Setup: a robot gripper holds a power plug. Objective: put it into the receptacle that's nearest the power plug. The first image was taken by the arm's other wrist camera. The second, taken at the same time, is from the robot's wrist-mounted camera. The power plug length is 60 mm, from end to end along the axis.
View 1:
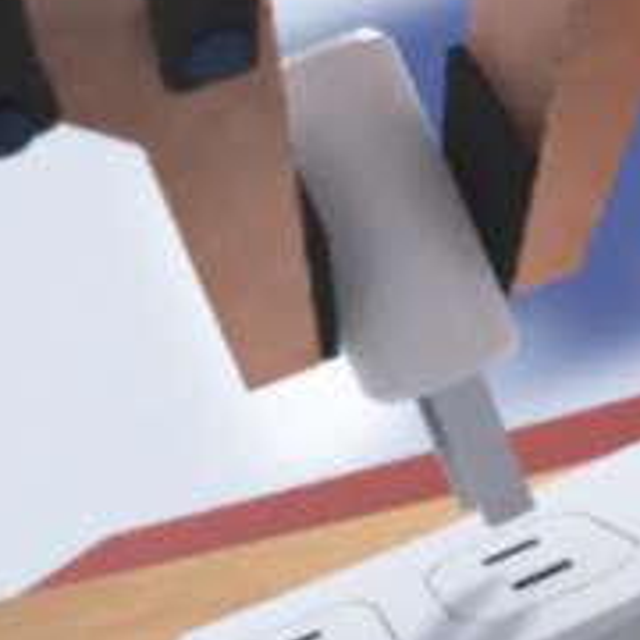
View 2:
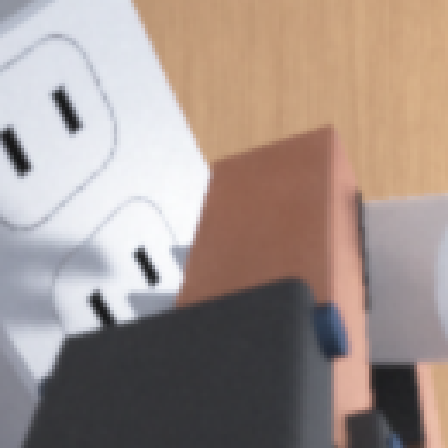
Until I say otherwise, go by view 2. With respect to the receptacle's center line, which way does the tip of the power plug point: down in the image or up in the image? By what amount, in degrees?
down, 3°
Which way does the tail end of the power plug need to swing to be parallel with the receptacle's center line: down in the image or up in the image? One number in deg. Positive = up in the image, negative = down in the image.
-3
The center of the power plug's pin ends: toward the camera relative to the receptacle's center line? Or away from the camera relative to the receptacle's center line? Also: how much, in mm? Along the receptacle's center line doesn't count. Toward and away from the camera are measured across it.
toward, 1 mm
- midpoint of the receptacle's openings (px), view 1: [526, 562]
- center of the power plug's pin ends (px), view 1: [497, 510]
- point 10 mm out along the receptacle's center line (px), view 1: [500, 491]
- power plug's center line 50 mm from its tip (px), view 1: [340, 136]
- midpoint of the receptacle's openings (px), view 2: [125, 289]
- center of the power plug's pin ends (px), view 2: [155, 285]
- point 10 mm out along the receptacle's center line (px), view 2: [167, 292]
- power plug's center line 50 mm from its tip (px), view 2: [424, 278]
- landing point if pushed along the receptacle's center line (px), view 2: [123, 282]
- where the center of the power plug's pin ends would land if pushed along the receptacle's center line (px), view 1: [517, 565]
